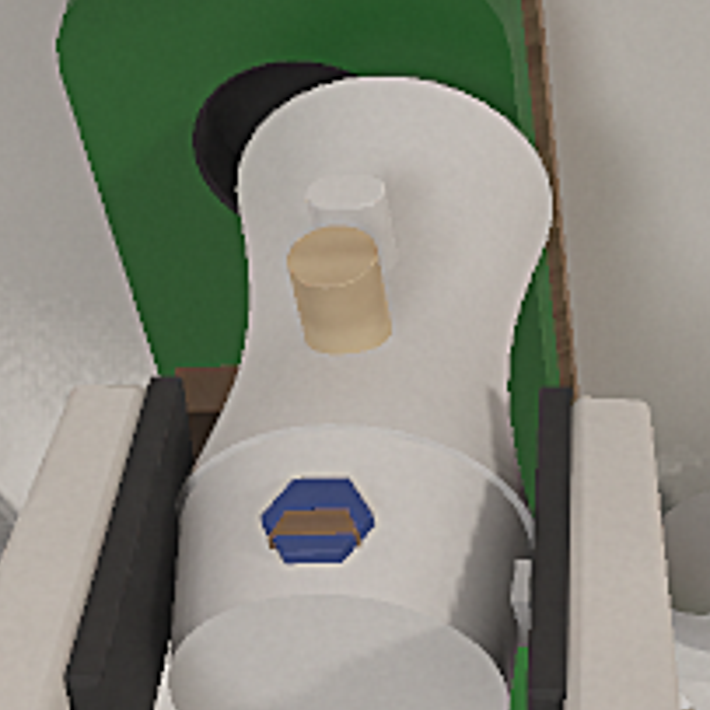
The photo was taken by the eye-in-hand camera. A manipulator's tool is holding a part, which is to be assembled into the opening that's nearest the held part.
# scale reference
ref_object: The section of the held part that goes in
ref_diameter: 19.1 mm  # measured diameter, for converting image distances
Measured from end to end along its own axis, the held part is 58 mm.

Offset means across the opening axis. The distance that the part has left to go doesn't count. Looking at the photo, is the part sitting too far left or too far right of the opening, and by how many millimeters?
Too far right, 8 mm

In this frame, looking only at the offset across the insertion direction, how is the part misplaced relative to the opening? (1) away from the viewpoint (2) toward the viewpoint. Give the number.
2

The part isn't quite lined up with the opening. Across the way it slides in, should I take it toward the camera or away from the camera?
away

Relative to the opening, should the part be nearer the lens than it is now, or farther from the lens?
Farther
